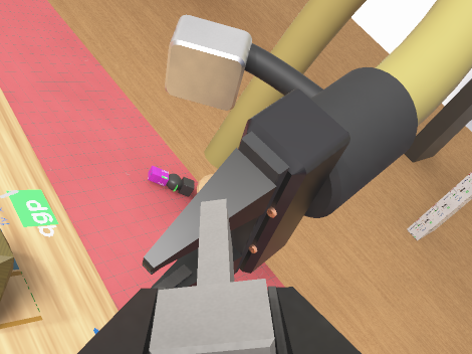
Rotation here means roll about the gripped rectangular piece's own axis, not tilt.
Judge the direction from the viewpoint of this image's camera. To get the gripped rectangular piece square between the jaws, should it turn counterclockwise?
no
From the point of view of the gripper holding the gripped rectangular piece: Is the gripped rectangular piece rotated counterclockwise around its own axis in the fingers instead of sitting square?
yes
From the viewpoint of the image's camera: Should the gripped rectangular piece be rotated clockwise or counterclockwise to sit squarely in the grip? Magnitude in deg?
7° clockwise
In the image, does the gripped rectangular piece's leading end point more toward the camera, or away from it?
away
